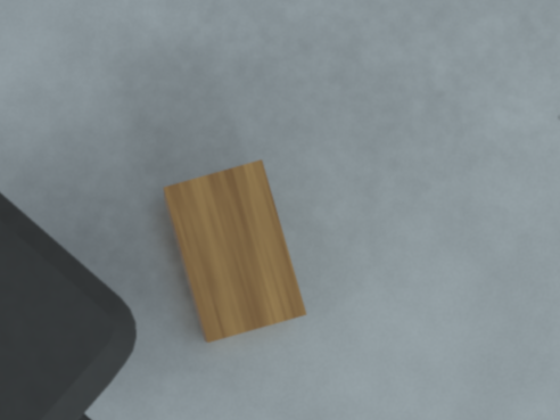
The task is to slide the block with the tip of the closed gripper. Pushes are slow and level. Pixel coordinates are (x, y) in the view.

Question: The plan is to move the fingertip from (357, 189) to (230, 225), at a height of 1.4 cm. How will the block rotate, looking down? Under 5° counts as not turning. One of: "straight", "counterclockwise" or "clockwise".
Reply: counterclockwise
